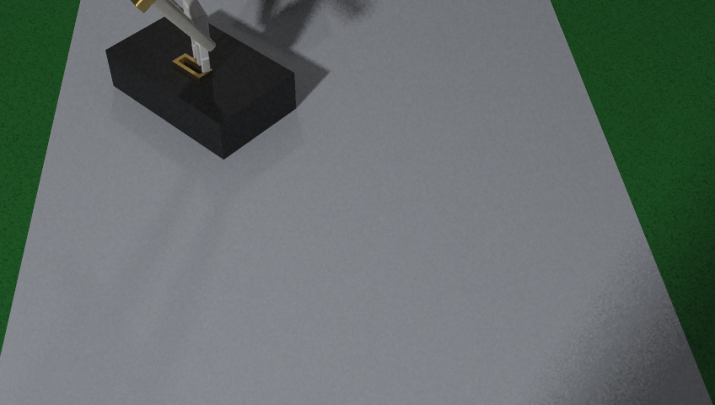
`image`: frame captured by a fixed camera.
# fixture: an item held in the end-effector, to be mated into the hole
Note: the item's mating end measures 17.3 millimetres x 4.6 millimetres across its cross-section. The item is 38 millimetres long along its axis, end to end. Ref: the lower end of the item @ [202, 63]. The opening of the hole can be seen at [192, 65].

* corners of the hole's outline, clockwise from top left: [177, 61], [185, 56], [206, 70], [199, 74]
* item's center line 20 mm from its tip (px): [198, 34]
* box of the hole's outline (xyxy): [177, 56, 206, 74]
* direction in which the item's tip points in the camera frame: [-0.01, 0.69, 0.72]

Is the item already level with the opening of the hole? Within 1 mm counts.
yes
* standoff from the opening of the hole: 0.1 mm
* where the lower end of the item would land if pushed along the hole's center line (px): [202, 64]
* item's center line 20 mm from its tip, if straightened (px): [198, 34]

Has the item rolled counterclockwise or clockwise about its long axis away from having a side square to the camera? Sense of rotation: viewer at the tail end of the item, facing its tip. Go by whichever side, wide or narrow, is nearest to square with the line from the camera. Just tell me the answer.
counterclockwise

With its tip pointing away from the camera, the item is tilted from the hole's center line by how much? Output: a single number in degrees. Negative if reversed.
0.0

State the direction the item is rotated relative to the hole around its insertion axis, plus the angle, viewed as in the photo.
clockwise, 22.5°

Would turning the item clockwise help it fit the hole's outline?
No.

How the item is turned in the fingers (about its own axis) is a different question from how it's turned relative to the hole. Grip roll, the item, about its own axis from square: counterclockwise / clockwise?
clockwise
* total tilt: 0.0°
